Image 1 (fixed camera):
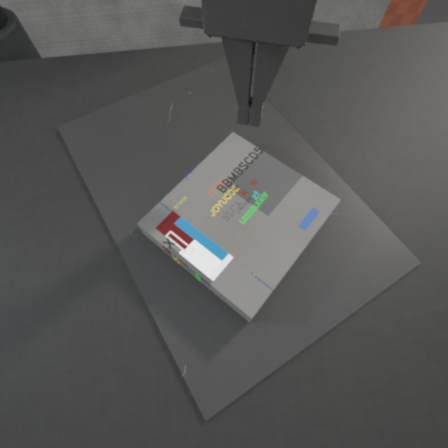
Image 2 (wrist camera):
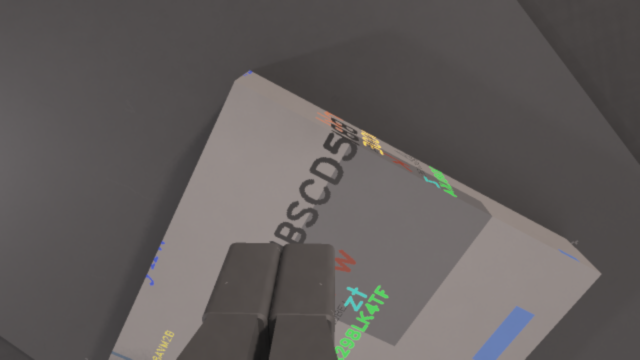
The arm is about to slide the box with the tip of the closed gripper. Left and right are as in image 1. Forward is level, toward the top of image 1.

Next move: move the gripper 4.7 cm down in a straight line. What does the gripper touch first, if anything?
Nothing
